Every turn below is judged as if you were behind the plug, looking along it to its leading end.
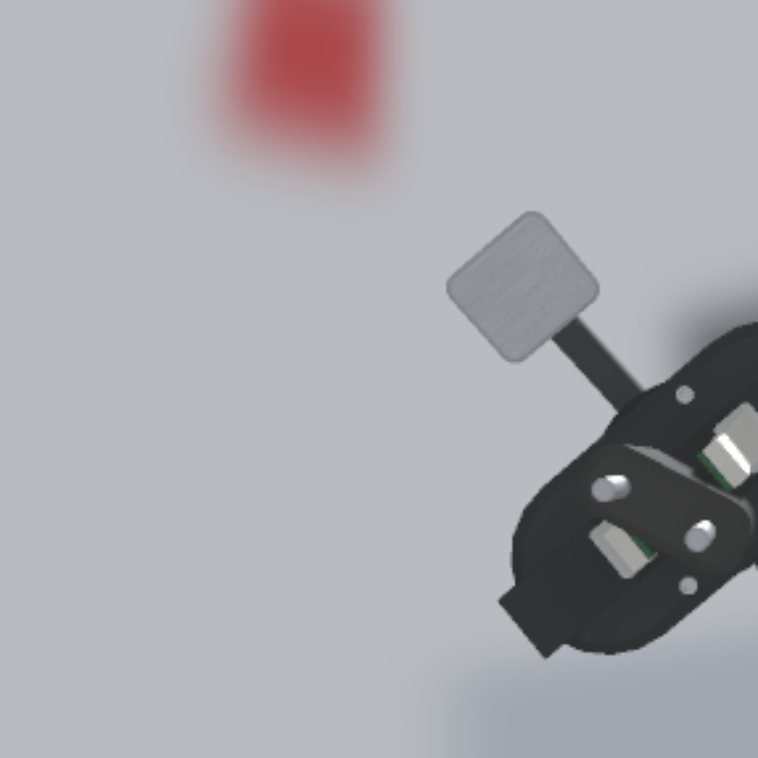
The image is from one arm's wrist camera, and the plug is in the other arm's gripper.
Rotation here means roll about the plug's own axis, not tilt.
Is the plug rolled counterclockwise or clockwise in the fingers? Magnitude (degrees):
23° clockwise
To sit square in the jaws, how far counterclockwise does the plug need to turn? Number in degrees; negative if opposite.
23
